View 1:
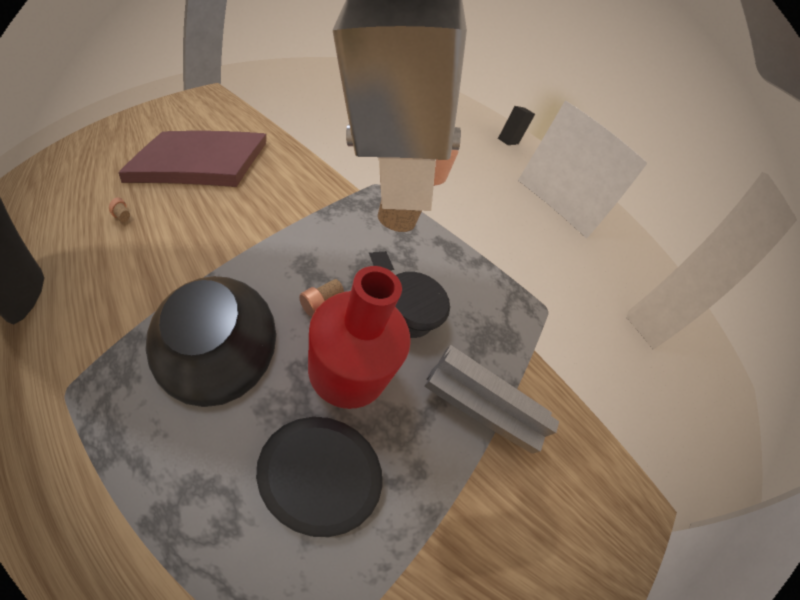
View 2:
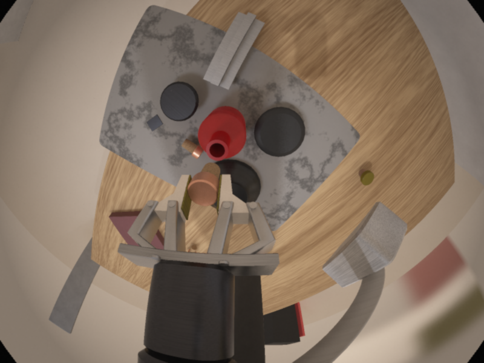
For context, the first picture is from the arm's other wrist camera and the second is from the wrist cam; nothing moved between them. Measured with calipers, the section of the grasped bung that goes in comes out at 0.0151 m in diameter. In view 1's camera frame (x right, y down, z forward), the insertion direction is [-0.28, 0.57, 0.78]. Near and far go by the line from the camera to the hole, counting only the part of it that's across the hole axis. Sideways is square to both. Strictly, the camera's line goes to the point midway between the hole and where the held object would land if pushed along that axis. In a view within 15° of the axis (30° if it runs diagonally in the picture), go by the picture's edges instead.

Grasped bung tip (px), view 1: (396, 219)
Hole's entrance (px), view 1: (378, 284)
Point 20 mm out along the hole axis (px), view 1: (389, 254)
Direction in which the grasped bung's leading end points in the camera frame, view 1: [-0.28, 0.61, 0.75]
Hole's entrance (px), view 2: (217, 150)
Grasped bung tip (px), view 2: (211, 170)
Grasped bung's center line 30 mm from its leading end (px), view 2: (203, 192)
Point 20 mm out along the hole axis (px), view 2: (214, 158)
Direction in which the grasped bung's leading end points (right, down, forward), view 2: [0.05, -0.53, 0.85]
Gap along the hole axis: 37.6 mm
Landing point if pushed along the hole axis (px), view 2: (217, 152)
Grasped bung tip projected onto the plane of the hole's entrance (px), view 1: (374, 284)
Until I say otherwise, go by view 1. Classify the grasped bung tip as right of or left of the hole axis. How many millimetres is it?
Left, 1.8 mm
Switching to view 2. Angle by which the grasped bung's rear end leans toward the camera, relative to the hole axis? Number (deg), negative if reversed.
-1.0
